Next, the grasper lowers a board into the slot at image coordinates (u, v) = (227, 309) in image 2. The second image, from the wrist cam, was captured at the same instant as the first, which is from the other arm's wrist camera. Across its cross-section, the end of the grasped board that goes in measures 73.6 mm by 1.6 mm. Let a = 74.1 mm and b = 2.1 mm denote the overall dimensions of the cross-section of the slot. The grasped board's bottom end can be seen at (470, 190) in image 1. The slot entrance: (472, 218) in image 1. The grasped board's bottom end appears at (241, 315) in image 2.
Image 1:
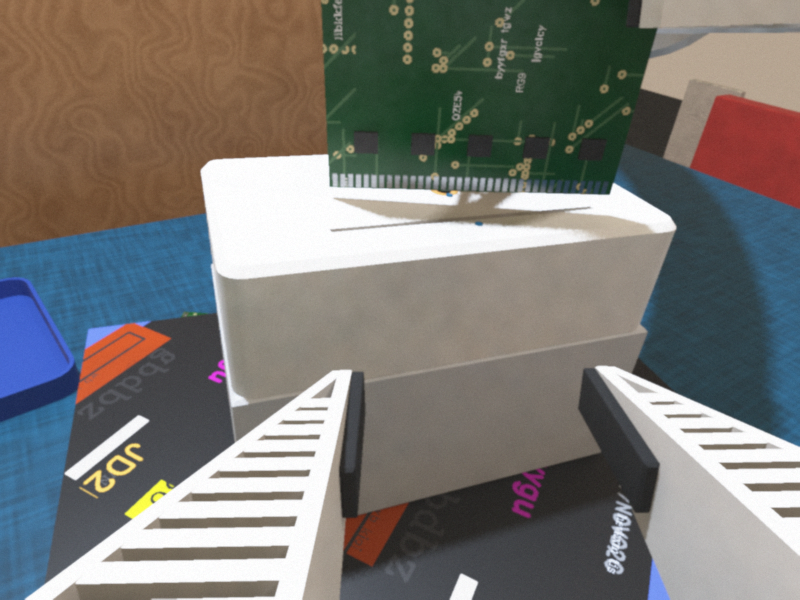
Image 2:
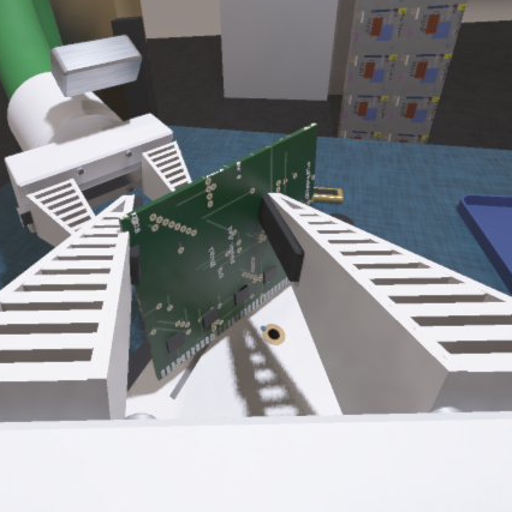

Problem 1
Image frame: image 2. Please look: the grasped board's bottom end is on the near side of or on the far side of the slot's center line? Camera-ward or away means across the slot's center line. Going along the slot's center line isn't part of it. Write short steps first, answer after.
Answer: Image 2: leading end at (241, 315), slot at (227, 309)
Image 1: leading end at (470, 190), slot at (472, 218)
Let g be the gap along the axis, d the offset away from image 2's camera, and s the offset to the right in image 2
s ≈ 5.1 mm
In image 2 it looks -2.1 mm out along the axis: 0.57 g + 0.82 d - 0.03 s = -2.1
In image 1 it looks 7.0 mm out along the axis: 0.91 g - 0.35 d + 0.21 s = 7.0
Solving: g = 4.4 mm, d = -5.4 mm
Final answer: Near side

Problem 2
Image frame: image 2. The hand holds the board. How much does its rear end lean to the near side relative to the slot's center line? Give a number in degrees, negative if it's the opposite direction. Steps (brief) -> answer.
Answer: Leading end at (241, 315)
50 mm back along its center line: (235, 203)
If it were straight, that would be at (238, 210)
The difference has a component of 7.7 px to the far side
At about 2.19 px/mm, that's 7.7 / 2.19 = 3.5 mm
Its rear end leans asin(3.5 / 50) = 4° that way, so its leading end points to the near side
Final answer: -4

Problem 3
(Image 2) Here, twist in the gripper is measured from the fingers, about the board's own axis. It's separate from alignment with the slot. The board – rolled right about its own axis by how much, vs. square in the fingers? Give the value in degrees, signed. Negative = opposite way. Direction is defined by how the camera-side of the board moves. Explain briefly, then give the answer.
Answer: Across its leading end, its midline runs from (161, 376) to (304, 268)
Square in the fingers, that would run from (146, 326) to (339, 304)
So it's rolled about 32° right
Final answer: 32

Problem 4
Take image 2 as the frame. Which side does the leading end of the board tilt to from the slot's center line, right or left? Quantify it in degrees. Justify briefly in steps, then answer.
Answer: Leading end at (241, 315)
50 mm back along its center line: (235, 203)
If it were straight, that would be at (238, 210)
The difference has a component of 2.0 px left
At about 3.46 px/mm, that's 2.0 / 3.46 = 0.6 mm
Its rear end leans asin(0.6 / 50) = 1° that way, so its leading end points right
Final answer: 1° right

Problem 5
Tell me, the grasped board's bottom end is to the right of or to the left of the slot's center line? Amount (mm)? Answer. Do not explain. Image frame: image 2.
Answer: 5.1 mm right

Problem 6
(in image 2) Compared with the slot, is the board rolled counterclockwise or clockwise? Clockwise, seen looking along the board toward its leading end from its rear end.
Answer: Clockwise

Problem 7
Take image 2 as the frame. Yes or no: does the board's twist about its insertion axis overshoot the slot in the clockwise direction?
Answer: Yes
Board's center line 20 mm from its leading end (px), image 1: (479, 114)
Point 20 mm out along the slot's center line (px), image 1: (484, 140)
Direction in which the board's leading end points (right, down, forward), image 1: [-0.04, 0.80, 0.60]
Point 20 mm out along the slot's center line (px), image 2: (225, 274)
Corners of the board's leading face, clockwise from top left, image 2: (160, 374), (302, 267), (306, 269), (162, 378)
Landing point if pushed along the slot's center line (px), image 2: (241, 323)
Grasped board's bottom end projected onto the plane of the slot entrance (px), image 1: (467, 206)

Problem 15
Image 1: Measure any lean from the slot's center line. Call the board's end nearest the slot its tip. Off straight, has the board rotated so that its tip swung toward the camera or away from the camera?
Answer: Away from the camera

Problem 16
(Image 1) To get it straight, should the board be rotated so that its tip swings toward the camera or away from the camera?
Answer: Toward the camera

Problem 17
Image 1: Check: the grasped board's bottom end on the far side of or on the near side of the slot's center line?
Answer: Far side
